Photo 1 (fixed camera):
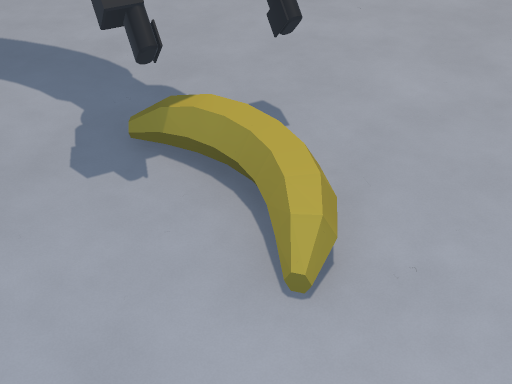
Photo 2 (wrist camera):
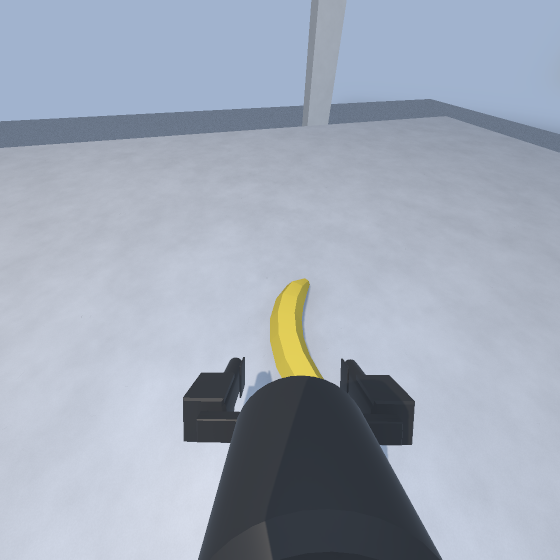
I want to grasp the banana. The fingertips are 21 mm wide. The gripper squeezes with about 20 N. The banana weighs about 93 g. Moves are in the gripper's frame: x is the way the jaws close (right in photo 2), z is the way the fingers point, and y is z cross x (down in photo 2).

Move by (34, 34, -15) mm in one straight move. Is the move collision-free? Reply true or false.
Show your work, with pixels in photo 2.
Path of the gripper's tip: (292, 371) to (344, 435)
Height above the table: 57 mm to 44 mm
Nothing is in the way.
Answer: true

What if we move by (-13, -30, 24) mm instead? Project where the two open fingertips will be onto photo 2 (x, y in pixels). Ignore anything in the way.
(233, 320) and (317, 321)

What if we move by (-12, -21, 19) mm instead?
(233, 333) and (319, 334)
